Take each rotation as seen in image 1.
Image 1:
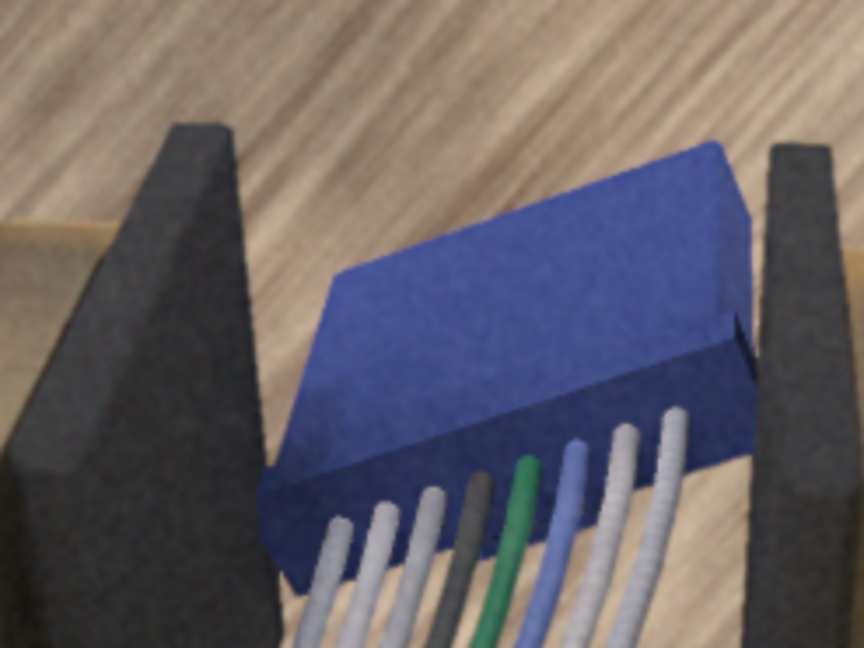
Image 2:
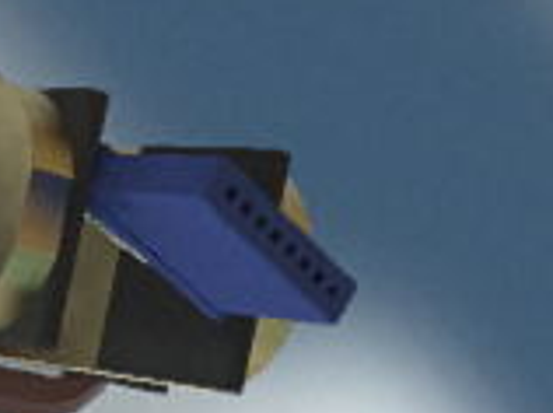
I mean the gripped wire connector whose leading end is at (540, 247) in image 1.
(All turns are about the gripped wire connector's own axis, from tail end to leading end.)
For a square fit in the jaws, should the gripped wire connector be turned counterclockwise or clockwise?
Clockwise
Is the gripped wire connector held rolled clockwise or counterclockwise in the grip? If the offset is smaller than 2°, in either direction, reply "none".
Counterclockwise
